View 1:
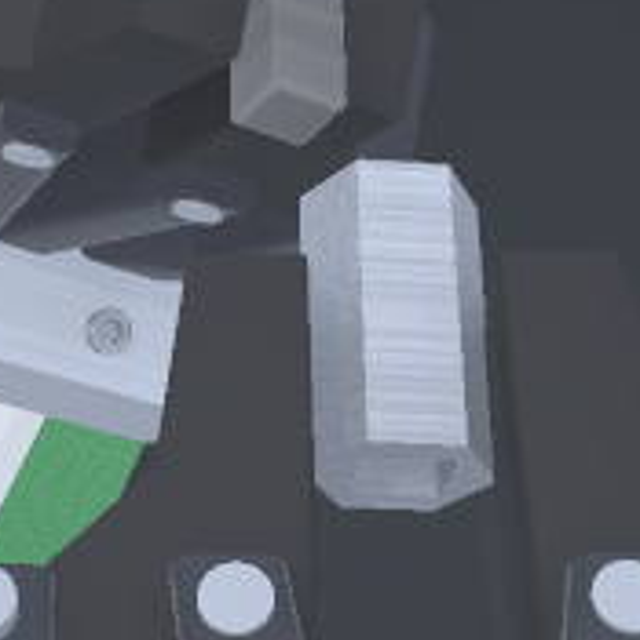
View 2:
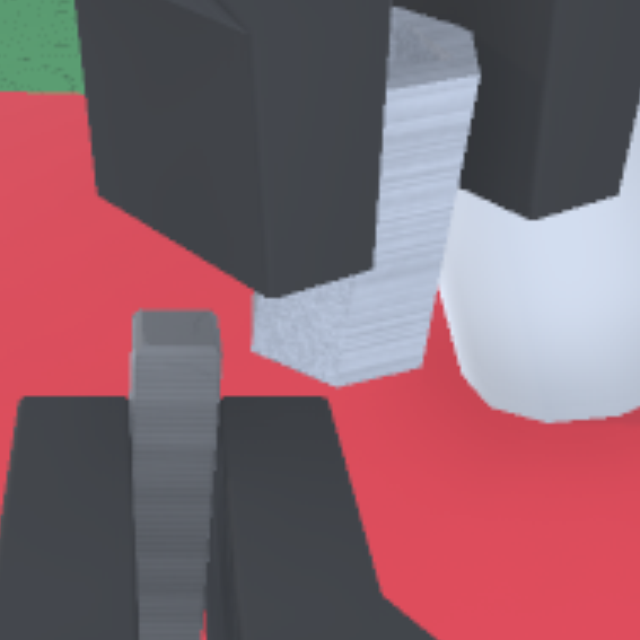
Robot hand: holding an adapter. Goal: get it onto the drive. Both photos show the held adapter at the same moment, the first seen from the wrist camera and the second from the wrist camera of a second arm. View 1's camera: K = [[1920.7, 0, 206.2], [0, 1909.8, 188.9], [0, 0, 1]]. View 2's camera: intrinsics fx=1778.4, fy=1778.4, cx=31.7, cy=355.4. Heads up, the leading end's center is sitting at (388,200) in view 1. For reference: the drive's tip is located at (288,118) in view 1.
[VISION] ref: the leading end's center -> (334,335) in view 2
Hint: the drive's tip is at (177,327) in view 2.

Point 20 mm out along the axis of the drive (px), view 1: (293,356)
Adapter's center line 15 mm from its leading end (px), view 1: (396,379)
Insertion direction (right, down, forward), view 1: [0.01, -0.82, 0.58]
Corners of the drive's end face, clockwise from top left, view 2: (140,308), (211,309), (216,346), (142,345)
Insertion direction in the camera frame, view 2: [-0.01, 0.85, 0.52]
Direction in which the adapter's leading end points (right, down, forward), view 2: [-0.04, 0.82, 0.57]
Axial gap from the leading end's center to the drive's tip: 0.001 m
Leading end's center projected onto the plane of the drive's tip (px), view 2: (332,352)
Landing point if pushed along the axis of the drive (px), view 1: (387,184)
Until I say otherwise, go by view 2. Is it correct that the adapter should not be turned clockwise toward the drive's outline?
No
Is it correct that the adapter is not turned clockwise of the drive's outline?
Yes
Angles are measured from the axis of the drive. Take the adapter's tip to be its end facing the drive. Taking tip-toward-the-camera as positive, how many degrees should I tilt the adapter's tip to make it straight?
3 degrees
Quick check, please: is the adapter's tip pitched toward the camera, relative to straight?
No
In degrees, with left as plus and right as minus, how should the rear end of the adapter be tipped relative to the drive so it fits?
+2°
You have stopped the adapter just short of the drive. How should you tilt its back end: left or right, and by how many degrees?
Left, 2°
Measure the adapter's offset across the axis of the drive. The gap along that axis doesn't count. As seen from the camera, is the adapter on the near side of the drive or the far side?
near
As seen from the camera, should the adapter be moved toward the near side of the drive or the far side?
far
